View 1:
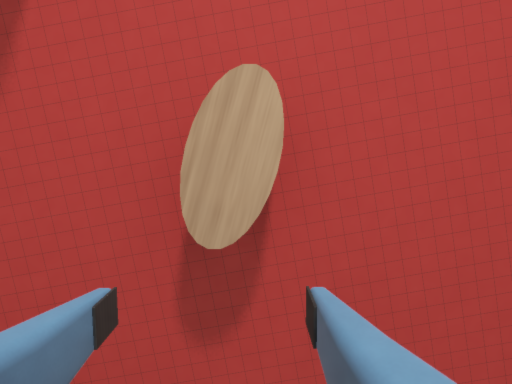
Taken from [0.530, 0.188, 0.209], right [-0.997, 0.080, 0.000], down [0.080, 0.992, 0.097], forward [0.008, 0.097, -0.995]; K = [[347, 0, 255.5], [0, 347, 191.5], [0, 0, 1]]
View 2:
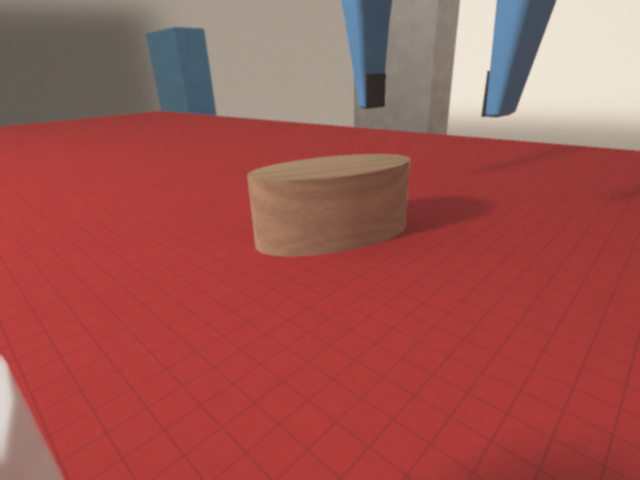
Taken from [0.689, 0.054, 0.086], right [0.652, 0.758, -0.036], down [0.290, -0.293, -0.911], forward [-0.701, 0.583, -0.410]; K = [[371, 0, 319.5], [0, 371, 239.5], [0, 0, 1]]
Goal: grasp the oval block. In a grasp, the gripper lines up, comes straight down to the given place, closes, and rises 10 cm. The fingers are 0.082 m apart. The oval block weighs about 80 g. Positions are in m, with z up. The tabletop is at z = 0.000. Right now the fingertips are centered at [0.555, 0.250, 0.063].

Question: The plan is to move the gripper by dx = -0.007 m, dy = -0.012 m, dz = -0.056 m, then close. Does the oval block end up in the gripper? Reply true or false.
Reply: false

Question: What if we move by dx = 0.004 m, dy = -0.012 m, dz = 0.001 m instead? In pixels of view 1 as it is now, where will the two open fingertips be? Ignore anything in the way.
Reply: [105, 280] and [295, 279]
